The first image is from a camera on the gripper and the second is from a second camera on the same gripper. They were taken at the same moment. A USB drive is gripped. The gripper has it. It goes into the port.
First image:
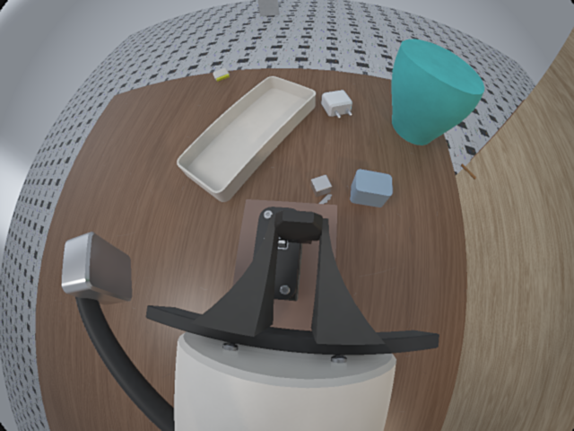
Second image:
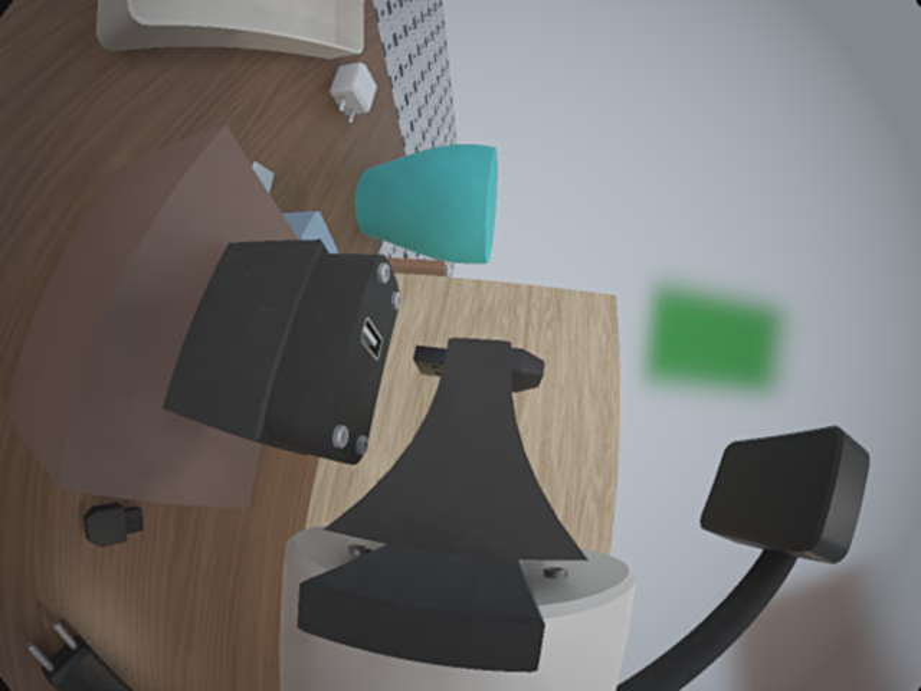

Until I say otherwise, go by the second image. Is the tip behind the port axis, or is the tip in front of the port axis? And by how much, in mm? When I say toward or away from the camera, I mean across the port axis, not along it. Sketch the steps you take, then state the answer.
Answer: The second image: tip at (418, 360), port at (372, 339)
The first image: tip at (300, 239), port at (275, 242)
Let g be the gap along the axis, d the offset away from the second image's camera, and s the offset downward in the second image
s ≈ 3.9 mm
In the second image it looks 13.3 mm out along the axis: 0.93 g + 0.37 d - 0.01 s = 13.3
In the first image it looks 11.7 mm across the axis (right is positive): 0.97 d - 0.23 s = 11.7
Solving: g = 9.2 mm, d = 13.0 mm
Answer: Behind, 13.0 mm
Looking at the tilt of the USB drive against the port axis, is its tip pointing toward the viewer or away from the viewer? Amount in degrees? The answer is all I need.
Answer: 0°
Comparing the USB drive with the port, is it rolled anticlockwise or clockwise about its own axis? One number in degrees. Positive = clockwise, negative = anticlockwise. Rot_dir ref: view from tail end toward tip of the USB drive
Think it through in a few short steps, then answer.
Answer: Across its tip, its midline runs from (416, 368) to (419, 352)
Matched to the port, that would run from (416, 368) to (419, 352)
So it's rolled about 0°
Answer: 0
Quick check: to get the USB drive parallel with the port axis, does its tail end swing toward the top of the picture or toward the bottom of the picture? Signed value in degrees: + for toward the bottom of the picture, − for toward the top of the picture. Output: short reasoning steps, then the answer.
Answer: Tip at (418, 360)
30 mm back along its center line: (527, 373)
If it were straight, that would be at (527, 373)
The difference has a component of 0.1 px toward the bottom of the picture
At about 3.74 px/mm, that's 0.1 / 3.74 = 0.0 mm
Its tail end leans asin(0.0 / 30) = 0° that way
Answer: 0
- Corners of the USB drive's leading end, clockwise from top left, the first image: (288, 233), (312, 235), (311, 244), (287, 242)
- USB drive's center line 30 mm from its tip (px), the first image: (298, 219)
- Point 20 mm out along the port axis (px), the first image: (270, 232)
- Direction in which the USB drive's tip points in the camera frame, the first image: [0.07, 0.34, 0.94]
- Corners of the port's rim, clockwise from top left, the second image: (366, 318), (381, 340), (377, 358), (361, 338)
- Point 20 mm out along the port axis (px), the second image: (451, 348)
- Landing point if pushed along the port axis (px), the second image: (387, 356)
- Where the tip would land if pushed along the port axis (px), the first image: (300, 243)
